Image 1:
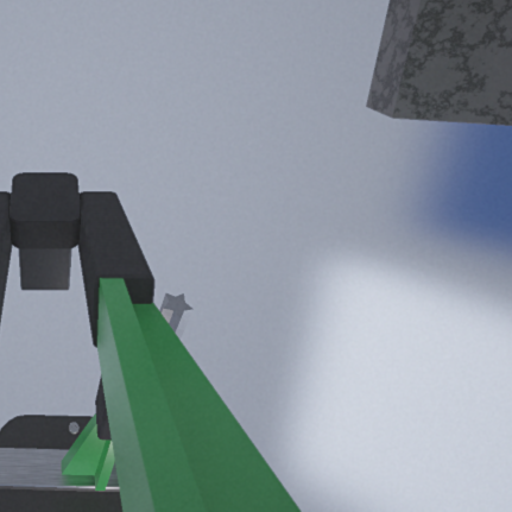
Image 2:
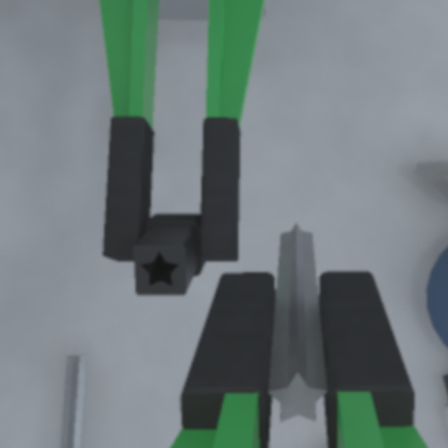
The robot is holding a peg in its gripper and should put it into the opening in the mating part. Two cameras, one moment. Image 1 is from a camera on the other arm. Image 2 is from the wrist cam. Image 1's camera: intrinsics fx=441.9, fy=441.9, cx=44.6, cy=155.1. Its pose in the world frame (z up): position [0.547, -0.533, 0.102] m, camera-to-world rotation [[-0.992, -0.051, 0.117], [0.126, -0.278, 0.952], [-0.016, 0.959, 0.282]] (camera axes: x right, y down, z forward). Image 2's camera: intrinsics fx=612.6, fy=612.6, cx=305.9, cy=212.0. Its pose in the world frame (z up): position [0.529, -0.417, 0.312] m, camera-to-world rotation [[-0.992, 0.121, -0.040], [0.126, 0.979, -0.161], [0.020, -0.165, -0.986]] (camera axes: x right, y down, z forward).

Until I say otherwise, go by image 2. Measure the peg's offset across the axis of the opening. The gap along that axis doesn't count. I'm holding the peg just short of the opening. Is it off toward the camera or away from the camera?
It's off toward the camera.
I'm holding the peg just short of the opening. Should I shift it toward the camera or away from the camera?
I should shift it away from the camera.
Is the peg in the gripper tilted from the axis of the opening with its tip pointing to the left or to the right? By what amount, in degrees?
0 deg
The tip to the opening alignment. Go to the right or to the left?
left
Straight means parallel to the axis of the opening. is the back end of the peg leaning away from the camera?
yes
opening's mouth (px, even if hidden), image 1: (45, 269)
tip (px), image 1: (177, 304)
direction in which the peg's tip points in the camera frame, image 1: [0.01, -0.76, -0.65]
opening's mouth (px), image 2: (160, 270)
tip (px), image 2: (296, 238)
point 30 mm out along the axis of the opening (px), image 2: (129, 320)
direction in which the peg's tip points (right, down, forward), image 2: [-0.02, -0.25, 0.97]
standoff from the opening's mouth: 2.1 mm
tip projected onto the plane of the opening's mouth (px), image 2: (296, 235)
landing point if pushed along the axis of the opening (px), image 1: (179, 299)
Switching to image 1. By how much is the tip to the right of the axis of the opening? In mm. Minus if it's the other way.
34.1
